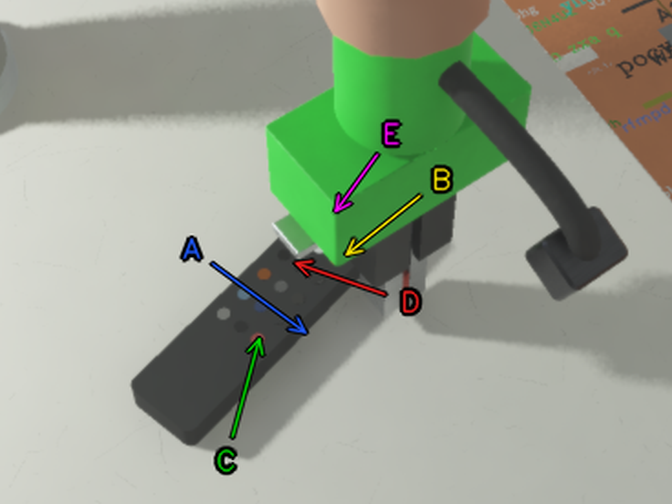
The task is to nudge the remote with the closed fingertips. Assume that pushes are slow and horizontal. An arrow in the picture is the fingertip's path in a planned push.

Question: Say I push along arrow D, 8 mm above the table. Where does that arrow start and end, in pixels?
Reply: From (385, 294) to (296, 263)

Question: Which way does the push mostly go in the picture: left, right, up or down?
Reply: left

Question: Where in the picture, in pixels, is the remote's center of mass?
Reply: (266, 309)

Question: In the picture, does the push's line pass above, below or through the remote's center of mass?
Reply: Above it

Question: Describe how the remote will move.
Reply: It slides, and turns counterclockwise by about 25° (seen from above).
